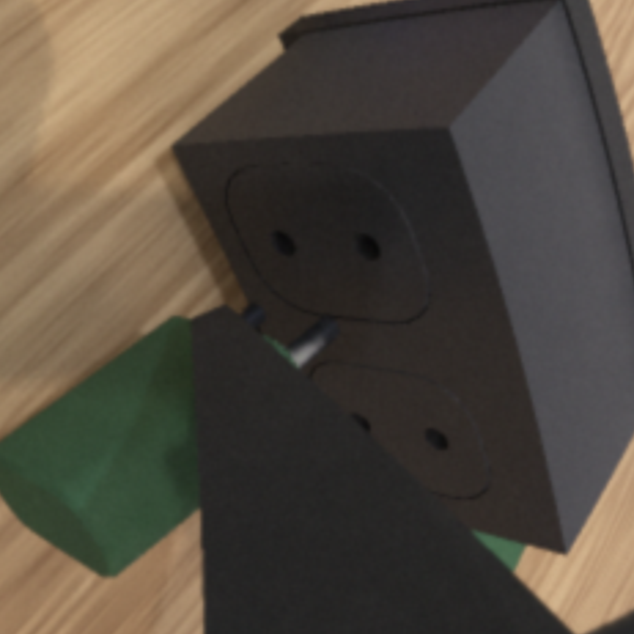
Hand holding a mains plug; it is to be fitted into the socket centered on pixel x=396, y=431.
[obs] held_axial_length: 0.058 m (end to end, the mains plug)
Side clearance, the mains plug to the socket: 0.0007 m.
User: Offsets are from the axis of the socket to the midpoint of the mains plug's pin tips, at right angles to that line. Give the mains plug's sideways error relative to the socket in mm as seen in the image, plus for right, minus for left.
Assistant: -28 mm

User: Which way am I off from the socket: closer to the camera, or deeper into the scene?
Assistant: Closer to the camera.

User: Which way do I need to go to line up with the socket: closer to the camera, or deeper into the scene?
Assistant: Deeper into the scene.

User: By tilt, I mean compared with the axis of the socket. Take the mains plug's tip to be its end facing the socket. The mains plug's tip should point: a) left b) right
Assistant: a

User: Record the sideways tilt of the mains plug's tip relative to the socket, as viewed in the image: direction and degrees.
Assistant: Right, 7°

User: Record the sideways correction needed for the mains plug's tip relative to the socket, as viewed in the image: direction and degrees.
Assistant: Left, 7°
